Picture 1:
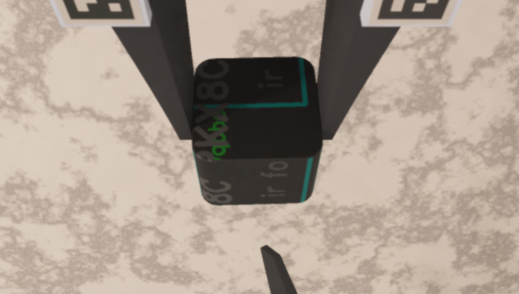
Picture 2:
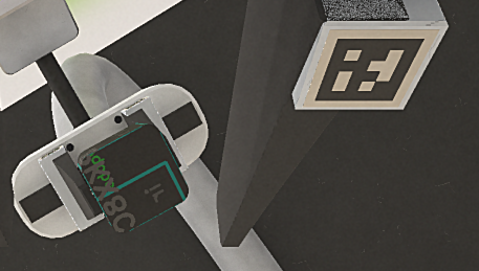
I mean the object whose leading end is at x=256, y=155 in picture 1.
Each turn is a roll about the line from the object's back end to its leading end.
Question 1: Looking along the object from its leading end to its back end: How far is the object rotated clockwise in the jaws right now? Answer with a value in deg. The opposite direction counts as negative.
2
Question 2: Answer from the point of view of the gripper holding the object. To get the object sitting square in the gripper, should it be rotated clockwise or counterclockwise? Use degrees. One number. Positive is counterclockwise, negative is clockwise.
-2
